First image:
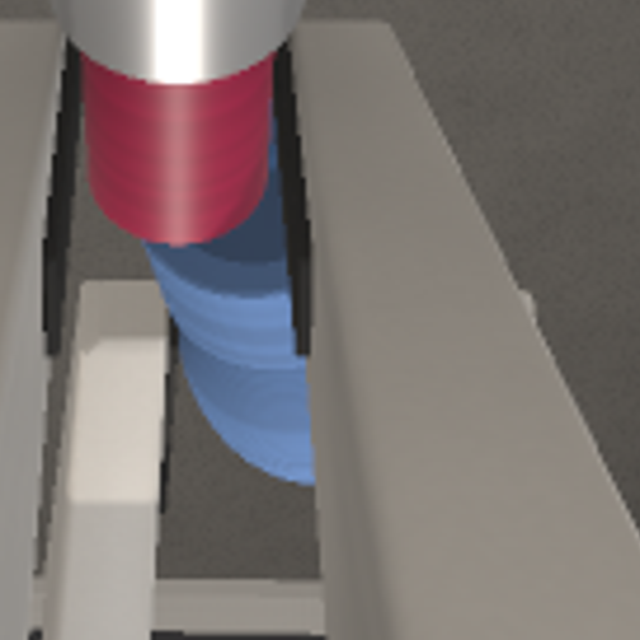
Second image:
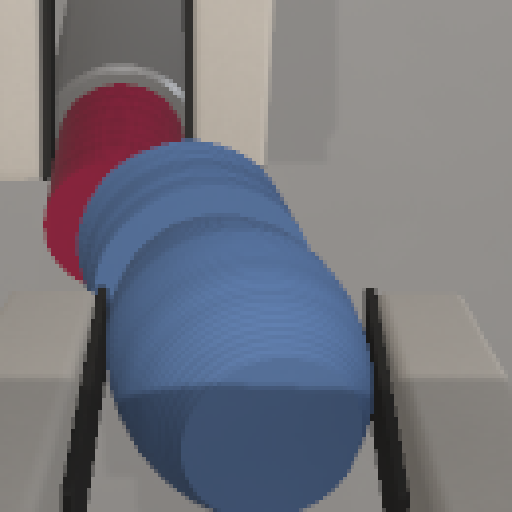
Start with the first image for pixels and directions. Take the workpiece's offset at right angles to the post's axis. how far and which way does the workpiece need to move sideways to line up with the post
6.3 mm left

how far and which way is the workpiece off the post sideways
6.3 mm right

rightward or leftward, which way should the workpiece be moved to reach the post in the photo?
leftward

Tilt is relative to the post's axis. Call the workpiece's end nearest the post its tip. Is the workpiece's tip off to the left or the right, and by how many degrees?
The left, 11°
